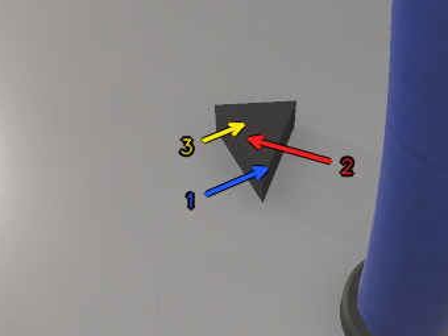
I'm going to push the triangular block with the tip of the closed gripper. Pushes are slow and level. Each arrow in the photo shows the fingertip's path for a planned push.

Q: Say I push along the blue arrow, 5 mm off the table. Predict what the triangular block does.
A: It slides, and turns counterclockwise by about 30° (seen from above).
